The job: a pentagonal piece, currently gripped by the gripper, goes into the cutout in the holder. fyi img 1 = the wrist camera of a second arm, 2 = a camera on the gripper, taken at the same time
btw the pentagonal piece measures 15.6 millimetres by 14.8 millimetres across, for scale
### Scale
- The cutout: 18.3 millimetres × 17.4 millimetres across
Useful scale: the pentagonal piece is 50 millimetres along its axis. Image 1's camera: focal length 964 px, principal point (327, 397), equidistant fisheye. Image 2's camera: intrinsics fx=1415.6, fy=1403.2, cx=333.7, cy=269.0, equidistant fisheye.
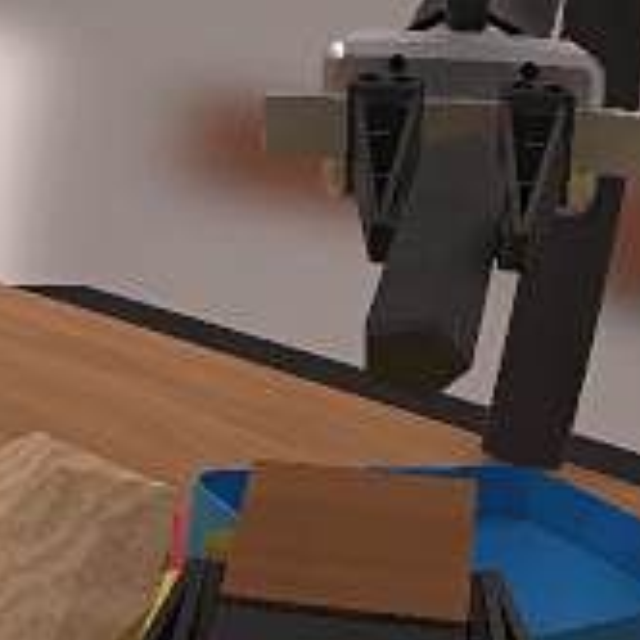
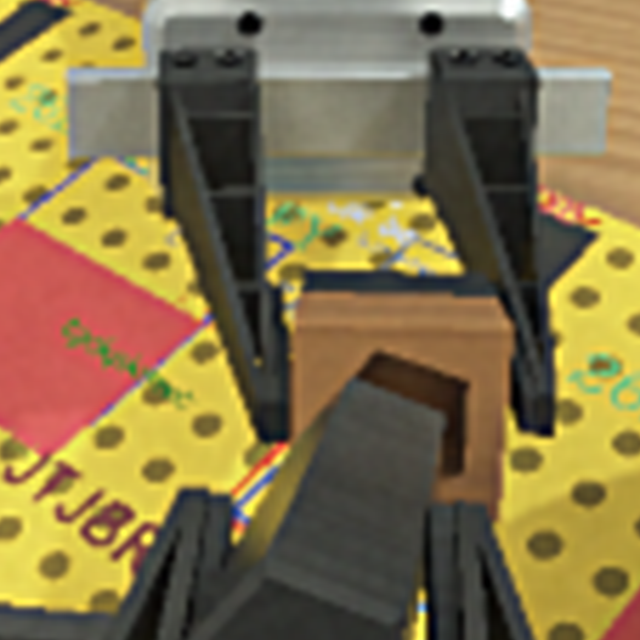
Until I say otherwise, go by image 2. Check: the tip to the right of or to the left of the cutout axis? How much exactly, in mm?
left, 2.9 mm
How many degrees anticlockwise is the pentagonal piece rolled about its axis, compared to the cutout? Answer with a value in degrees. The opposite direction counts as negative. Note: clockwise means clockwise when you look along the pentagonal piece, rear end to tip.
-2
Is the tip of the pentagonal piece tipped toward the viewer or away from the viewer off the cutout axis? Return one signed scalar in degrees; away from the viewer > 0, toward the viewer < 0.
+1
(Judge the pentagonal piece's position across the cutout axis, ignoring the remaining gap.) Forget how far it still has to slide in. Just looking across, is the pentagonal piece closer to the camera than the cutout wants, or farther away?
closer
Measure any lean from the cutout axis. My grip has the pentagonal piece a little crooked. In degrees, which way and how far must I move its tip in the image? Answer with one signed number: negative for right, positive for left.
6°
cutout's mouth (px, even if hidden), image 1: (363, 531)
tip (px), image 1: (410, 364)
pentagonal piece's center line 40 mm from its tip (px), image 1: (455, 200)
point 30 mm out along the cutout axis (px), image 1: (388, 360)
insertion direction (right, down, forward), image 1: [-0.14, 0.71, -0.69]
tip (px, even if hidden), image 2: (372, 453)
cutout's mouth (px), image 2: (399, 426)
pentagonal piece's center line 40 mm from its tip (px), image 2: (317, 614)
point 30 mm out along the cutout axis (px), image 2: (407, 513)
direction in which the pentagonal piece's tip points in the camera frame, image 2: [0.12, -0.16, 0.98]
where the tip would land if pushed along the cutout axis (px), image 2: (371, 388)
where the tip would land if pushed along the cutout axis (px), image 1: (392, 511)
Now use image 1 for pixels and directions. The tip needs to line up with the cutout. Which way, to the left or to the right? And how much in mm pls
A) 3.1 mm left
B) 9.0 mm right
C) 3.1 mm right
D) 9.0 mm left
A
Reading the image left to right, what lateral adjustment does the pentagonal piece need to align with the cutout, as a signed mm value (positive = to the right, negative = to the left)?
-3.1 mm
